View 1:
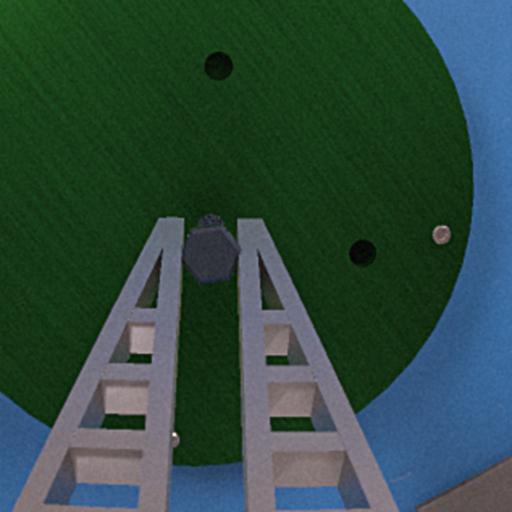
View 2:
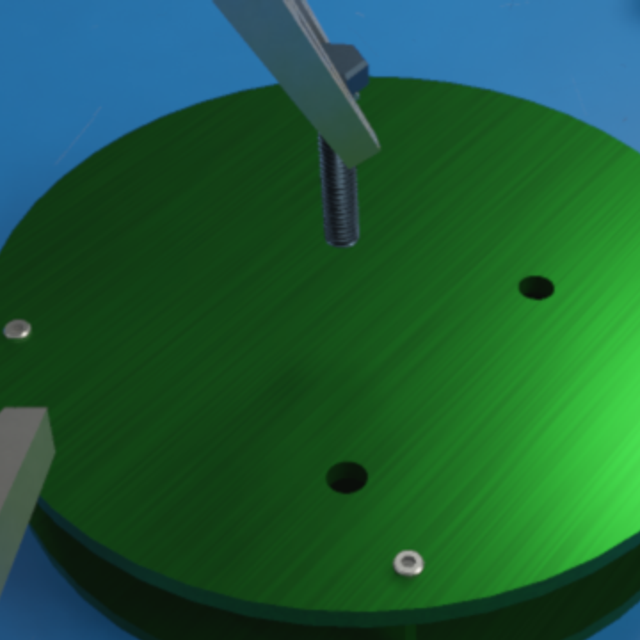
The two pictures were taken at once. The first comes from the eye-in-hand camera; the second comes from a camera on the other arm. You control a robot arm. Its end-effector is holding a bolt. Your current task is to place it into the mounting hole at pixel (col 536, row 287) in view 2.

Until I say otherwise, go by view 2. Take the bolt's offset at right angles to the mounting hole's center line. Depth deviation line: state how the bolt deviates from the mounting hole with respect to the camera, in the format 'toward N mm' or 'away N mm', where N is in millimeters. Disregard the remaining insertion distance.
toward 9 mm
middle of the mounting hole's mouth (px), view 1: [218, 66]
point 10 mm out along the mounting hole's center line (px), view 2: [541, 245]
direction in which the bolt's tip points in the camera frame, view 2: [-0.01, 0.64, 0.77]
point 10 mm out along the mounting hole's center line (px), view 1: [219, 62]
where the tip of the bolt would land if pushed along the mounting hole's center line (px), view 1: [210, 217]
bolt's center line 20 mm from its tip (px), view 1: [210, 242]
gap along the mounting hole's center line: 18 mm

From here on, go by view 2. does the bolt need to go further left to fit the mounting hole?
no

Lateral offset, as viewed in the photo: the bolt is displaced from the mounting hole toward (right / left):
Left
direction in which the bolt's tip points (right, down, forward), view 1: [-0.01, -0.18, 0.98]
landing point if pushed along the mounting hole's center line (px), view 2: [345, 315]
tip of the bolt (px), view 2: [341, 237]

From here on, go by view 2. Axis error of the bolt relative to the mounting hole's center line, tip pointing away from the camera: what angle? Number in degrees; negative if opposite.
-0.2
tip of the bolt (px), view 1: [211, 227]
